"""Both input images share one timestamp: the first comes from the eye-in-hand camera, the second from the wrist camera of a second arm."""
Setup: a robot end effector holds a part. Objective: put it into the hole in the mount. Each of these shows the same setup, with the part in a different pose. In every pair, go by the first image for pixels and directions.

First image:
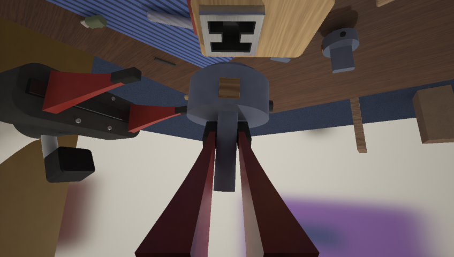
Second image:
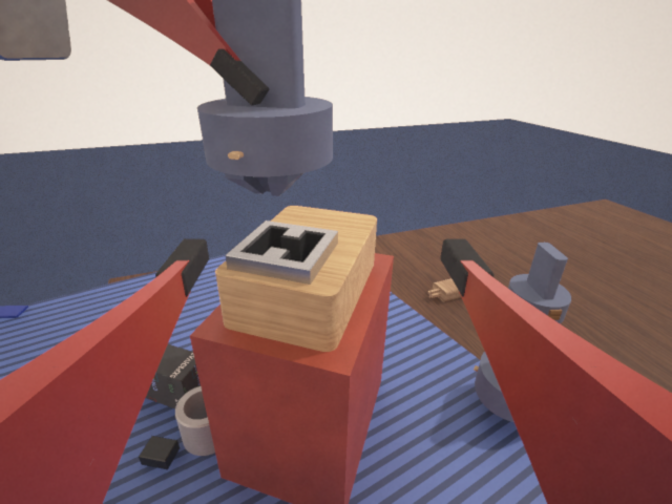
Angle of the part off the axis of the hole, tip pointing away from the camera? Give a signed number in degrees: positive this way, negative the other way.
0
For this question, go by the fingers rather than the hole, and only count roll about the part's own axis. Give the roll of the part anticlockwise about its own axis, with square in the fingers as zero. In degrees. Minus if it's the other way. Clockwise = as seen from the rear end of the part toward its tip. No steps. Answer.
-1
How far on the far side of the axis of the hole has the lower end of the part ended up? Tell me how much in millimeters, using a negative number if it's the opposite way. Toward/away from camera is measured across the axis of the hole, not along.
-4.7
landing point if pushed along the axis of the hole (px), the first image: (230, 34)

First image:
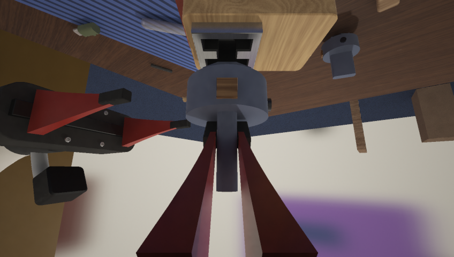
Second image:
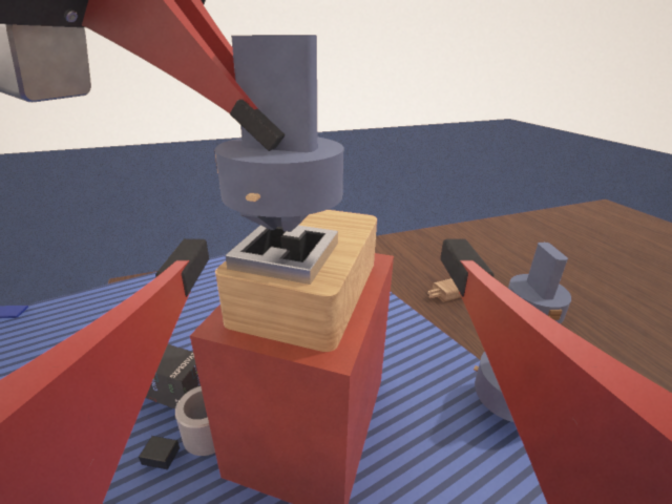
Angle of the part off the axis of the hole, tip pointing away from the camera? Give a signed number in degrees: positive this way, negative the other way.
0
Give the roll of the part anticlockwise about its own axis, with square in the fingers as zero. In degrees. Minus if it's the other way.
0
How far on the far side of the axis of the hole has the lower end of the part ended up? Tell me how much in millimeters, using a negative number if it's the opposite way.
0.0
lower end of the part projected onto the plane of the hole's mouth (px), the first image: (226, 55)

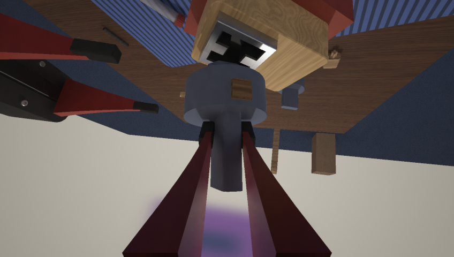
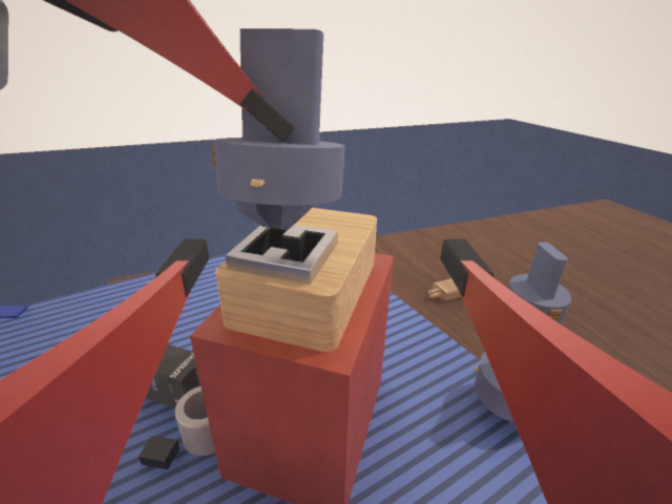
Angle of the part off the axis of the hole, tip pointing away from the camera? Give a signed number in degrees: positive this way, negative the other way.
-3
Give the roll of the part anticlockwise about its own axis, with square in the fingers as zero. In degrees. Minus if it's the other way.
-18
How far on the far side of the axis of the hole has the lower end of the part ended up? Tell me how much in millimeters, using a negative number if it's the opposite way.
-1.5
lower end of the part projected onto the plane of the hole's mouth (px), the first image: (227, 53)

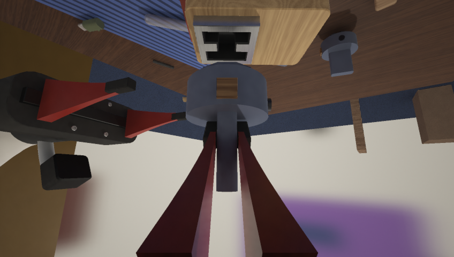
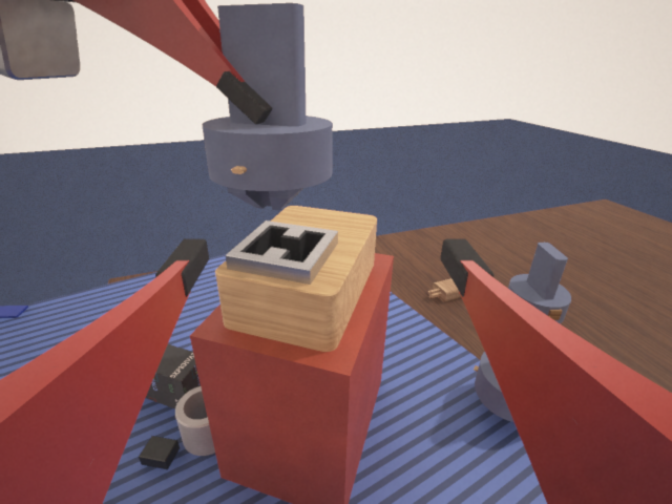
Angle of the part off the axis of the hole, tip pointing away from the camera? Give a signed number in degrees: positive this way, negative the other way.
0
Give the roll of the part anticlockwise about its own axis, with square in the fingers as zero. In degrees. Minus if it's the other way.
0
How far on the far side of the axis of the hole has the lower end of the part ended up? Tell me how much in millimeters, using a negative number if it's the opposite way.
-5.5
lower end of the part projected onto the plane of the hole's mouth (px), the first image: (227, 43)

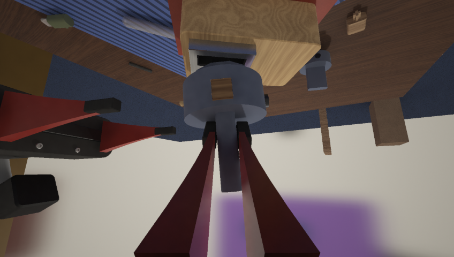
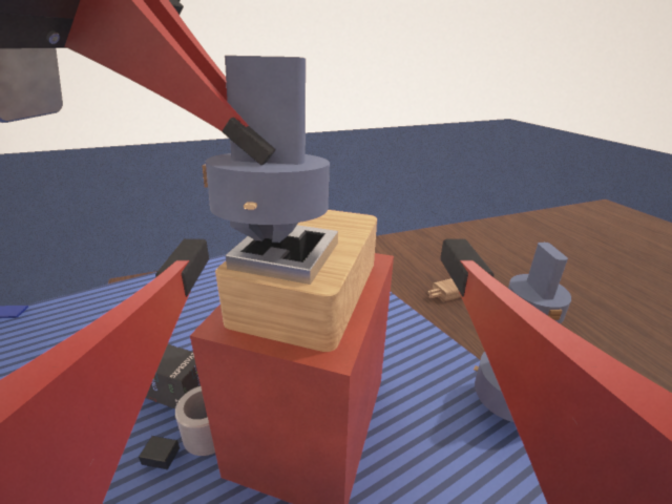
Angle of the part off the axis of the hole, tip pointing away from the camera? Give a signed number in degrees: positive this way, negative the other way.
0
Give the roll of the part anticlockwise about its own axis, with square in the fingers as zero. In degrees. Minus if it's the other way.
+2
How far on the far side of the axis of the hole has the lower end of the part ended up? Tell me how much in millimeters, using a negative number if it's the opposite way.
-7.8
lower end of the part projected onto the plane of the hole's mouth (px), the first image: (220, 64)
